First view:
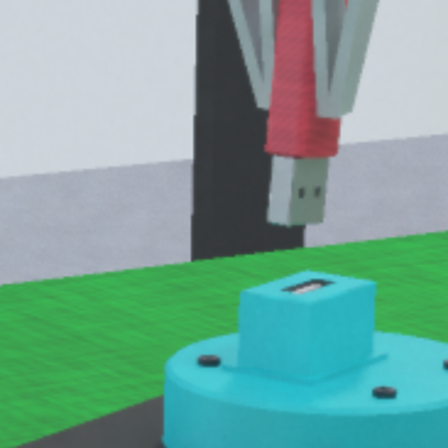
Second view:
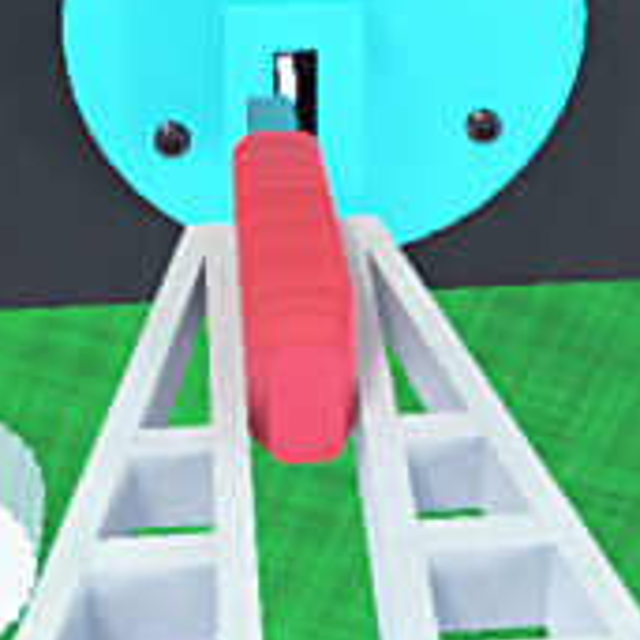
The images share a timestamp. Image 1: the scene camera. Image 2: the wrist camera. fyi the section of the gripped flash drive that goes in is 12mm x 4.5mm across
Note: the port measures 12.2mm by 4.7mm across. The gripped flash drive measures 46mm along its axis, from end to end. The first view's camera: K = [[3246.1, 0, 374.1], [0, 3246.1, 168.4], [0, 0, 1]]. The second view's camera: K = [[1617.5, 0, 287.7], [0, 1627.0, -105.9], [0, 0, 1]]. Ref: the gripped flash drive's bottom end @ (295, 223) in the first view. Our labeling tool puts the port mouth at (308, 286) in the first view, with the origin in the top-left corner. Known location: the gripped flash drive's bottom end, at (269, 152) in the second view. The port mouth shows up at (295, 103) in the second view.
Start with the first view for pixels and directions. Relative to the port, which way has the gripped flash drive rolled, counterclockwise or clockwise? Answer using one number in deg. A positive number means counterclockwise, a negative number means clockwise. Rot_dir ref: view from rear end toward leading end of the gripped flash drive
0
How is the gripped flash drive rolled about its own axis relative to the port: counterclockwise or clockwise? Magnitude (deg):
0 deg
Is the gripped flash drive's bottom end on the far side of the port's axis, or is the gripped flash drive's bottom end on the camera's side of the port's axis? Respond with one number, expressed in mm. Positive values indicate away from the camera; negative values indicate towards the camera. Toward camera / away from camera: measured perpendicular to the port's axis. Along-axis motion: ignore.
+2.0
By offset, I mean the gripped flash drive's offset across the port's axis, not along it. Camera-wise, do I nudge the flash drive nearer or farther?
nearer
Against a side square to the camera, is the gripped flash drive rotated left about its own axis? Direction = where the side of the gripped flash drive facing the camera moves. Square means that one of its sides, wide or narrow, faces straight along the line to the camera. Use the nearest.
Yes
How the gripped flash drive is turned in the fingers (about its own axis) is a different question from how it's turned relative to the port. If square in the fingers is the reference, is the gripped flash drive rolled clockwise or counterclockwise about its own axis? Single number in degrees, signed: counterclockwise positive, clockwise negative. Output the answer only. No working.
0
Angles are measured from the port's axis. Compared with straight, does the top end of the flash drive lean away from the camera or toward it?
away
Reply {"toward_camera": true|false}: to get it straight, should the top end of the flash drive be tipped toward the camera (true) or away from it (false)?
{"toward_camera": true}
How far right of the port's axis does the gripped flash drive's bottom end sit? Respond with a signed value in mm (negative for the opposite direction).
-2.6
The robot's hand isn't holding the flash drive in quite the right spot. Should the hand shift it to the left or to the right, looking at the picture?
It should shift it to the right.
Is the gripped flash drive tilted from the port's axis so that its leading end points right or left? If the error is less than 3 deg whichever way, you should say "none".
Left
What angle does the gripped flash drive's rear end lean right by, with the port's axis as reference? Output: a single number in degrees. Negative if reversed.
+4
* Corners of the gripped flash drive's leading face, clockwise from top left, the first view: (266, 222), (302, 219), (324, 223), (288, 226)
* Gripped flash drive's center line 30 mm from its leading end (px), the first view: (311, 52)
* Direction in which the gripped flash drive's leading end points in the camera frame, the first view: [-0.10, 0.99, 0.09]
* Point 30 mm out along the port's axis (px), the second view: (318, 262)
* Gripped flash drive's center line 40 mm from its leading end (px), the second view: (300, 360)
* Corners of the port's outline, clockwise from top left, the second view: (272, 50), (318, 49), (319, 155), (274, 157)
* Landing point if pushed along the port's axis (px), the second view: (264, 102)
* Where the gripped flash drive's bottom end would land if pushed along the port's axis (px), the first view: (293, 283)
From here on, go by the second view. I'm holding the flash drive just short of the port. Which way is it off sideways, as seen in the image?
Left.
